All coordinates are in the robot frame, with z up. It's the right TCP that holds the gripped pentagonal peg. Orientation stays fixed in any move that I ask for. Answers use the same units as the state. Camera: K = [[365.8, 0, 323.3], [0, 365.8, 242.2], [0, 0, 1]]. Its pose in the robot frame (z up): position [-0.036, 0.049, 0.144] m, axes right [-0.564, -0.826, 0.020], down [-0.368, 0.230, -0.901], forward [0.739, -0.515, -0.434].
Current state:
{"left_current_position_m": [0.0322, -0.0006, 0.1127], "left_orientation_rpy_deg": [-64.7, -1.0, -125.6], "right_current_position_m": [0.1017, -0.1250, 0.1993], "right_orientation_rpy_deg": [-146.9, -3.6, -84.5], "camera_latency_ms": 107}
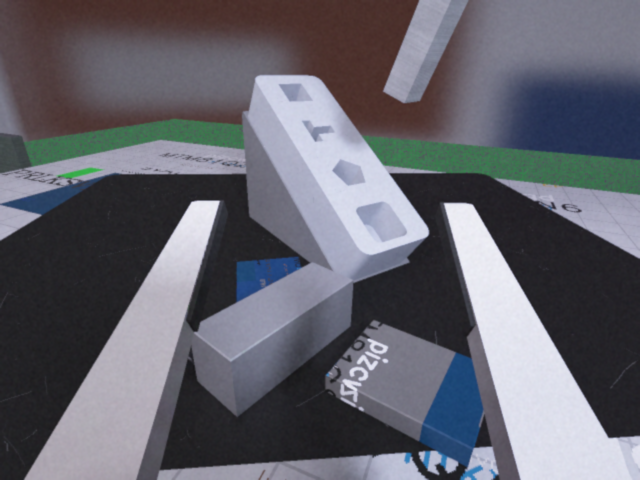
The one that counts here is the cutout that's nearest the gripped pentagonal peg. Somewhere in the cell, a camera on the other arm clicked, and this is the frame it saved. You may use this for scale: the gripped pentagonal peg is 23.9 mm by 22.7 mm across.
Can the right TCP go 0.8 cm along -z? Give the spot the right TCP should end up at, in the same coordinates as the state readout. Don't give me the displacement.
[0.1017, -0.1250, 0.1913]
